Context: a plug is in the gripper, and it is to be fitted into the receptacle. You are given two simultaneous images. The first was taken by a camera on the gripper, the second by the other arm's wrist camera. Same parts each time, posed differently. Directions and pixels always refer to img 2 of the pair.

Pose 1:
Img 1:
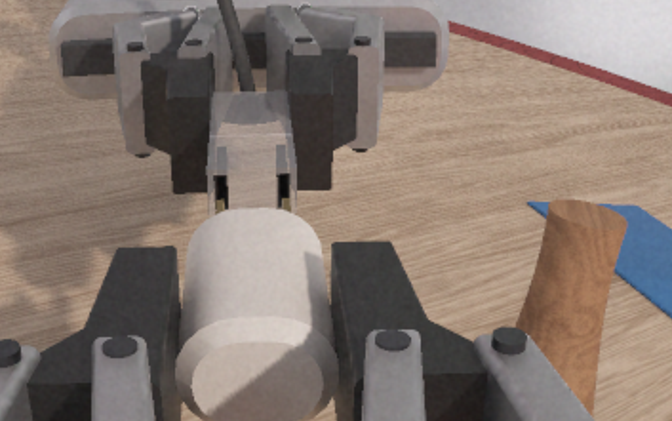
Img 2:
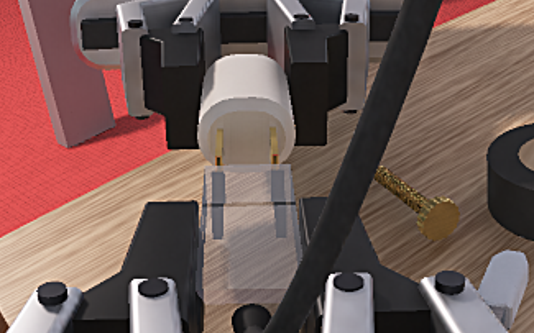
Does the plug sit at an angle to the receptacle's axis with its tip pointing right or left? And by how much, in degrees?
0°
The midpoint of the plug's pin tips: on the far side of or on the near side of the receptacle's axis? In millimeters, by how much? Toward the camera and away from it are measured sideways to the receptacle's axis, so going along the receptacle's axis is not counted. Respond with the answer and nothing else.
Far side, 0.1 mm
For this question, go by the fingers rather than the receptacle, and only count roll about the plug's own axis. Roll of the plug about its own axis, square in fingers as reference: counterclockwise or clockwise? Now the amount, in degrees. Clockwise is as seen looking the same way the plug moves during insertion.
0°
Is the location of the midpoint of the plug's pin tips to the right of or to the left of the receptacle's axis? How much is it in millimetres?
Left, 0.1 mm
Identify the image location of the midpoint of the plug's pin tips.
[247, 168]

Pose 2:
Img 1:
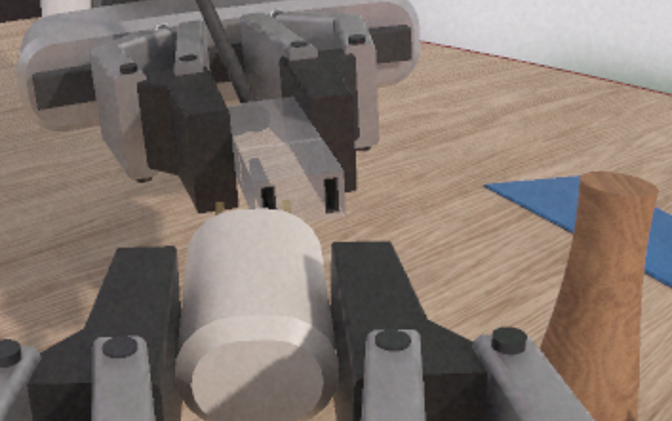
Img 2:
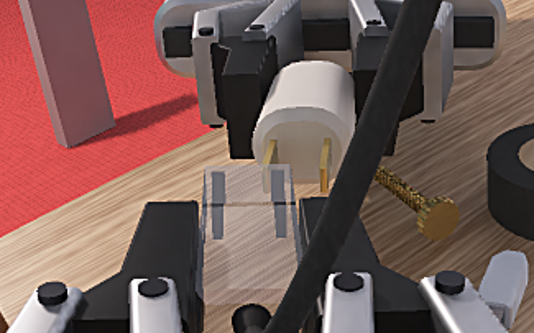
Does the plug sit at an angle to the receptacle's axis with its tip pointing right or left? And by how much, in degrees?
Left, 9°
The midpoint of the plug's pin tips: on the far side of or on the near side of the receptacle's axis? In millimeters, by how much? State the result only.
Far side, 1.0 mm
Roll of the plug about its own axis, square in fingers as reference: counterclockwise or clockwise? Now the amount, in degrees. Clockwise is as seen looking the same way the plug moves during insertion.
0°
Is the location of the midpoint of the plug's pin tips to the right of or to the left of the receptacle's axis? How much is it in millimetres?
Right, 10.0 mm
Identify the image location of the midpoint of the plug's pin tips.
[294, 180]
